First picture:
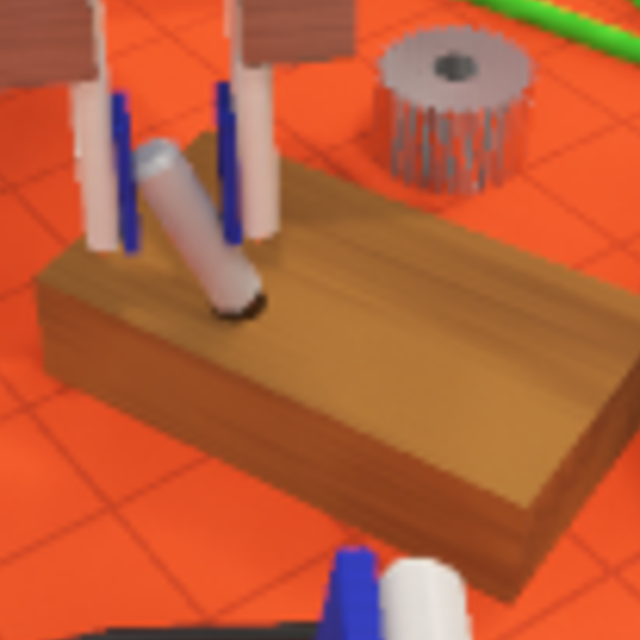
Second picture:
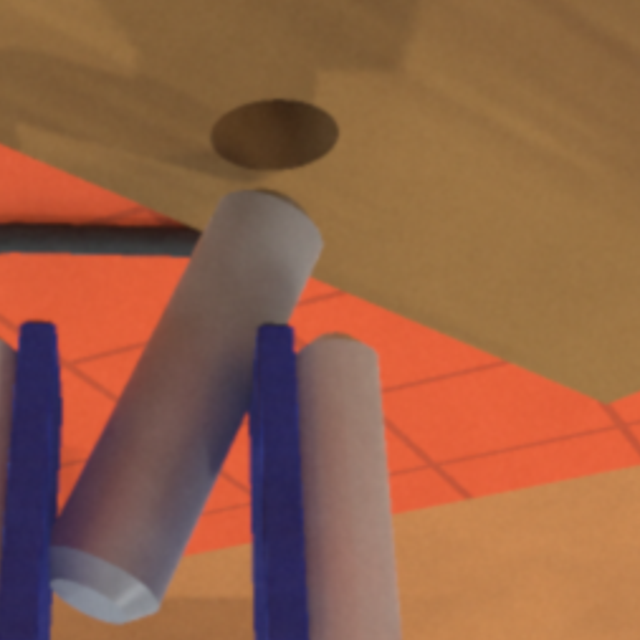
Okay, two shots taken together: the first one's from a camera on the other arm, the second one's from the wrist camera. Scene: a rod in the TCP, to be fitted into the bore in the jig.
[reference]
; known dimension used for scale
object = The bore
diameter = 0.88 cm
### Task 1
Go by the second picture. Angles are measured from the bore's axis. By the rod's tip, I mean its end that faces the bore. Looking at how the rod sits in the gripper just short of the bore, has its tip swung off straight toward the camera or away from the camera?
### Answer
Its tip has swung 4° away from the camera.

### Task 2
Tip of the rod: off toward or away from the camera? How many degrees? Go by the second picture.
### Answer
Away, 4°

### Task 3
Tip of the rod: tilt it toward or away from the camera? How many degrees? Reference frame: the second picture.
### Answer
Toward, 4°

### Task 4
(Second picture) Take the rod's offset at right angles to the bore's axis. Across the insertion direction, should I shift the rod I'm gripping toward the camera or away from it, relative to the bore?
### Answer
I should shift it toward the camera.

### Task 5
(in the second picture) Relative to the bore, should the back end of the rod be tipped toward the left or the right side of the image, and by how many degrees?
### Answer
Toward the right side, 24 degrees

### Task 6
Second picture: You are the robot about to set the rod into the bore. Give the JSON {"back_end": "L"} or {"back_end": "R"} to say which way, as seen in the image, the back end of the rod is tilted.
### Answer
{"back_end": "L"}

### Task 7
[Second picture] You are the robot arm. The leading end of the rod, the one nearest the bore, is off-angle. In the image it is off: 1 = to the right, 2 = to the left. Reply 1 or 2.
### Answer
1
